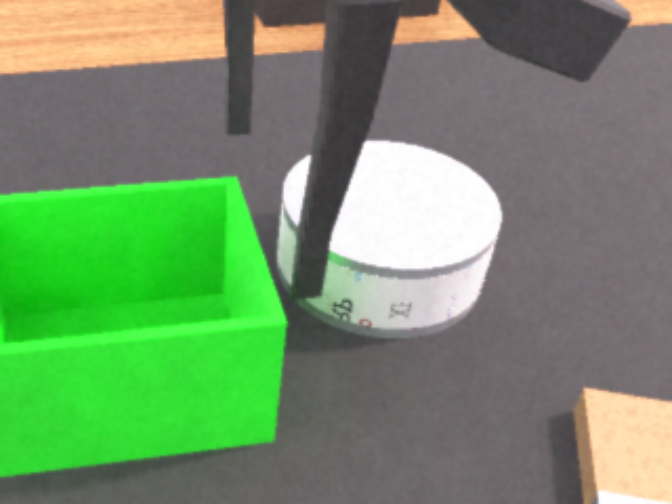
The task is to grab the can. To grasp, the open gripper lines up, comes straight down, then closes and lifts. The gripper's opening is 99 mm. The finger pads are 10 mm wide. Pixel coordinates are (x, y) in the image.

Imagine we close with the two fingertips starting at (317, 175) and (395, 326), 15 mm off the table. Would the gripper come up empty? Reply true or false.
false
